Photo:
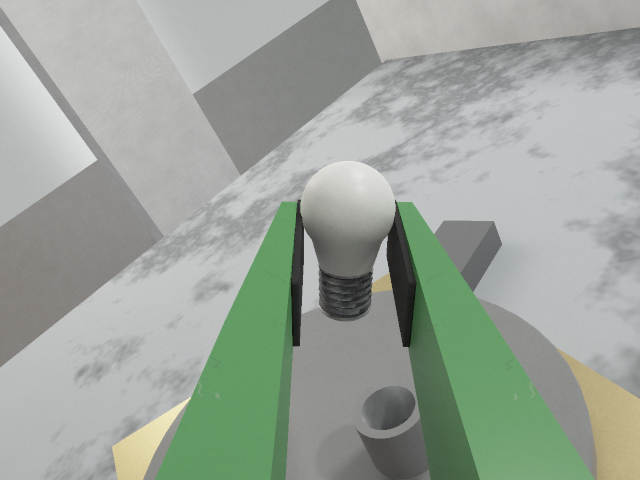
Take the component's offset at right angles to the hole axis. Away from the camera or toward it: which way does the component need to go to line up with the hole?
toward
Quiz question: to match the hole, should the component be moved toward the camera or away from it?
Toward it
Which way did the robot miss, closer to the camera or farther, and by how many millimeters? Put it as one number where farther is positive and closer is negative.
+6.1 mm
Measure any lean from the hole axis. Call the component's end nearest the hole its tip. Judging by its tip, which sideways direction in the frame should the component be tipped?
Right
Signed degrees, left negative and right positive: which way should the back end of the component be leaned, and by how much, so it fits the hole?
-20.6°
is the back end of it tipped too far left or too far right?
right
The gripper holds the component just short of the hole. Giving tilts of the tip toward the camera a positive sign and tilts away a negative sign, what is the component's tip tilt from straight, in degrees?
-5.0°
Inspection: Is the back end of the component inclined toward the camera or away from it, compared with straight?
The back end is inclined 5.0° toward the camera.
